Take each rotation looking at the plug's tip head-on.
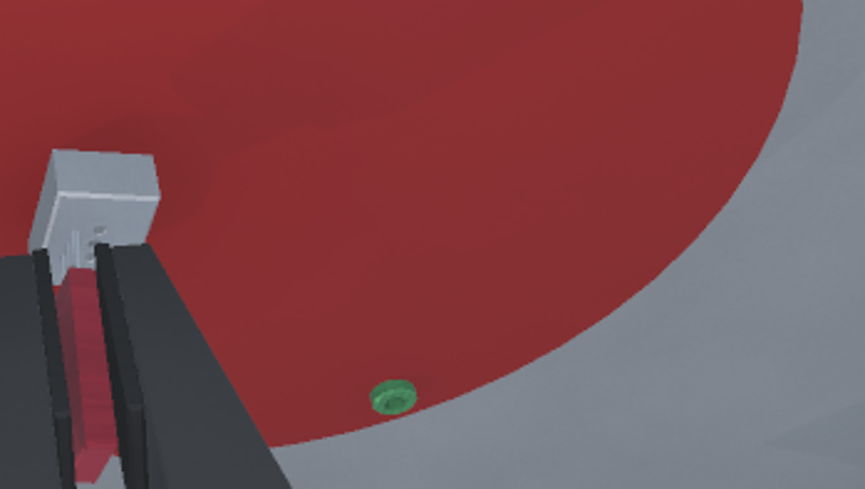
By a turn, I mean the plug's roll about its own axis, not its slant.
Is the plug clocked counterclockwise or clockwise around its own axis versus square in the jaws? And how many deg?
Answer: Counterclockwise, 16 degrees
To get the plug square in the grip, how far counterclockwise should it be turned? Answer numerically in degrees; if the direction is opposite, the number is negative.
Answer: -16
